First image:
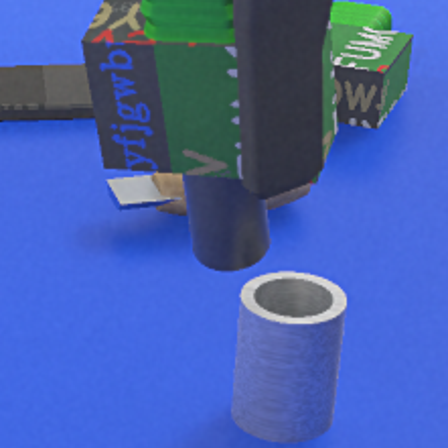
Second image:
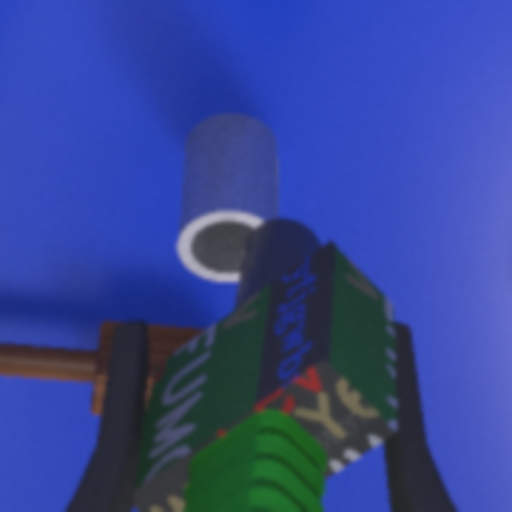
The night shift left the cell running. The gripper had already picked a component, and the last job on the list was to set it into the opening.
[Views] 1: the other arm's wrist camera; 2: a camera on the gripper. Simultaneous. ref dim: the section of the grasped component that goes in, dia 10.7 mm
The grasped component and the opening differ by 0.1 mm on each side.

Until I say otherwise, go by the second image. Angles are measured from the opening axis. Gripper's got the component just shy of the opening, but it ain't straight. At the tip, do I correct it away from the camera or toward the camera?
Toward
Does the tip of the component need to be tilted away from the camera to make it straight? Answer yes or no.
no
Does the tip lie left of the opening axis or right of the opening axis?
right
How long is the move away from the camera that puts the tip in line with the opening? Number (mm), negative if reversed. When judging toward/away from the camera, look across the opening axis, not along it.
5.7
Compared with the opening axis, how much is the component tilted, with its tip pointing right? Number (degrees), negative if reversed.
5
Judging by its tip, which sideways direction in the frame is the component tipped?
Right
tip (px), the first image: x=231, y=247
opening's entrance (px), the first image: x=293, y=297
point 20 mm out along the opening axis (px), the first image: x=306, y=166
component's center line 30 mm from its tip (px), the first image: x=209, y=69
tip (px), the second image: x=283, y=250
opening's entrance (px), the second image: x=228, y=247
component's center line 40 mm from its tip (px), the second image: x=255, y=483
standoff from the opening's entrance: 5.5 mm
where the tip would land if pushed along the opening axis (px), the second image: x=283, y=219
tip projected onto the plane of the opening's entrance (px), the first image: x=229, y=281
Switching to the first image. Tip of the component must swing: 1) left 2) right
1
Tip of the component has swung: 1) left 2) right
2
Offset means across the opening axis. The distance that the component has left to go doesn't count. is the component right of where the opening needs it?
no
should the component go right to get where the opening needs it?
yes
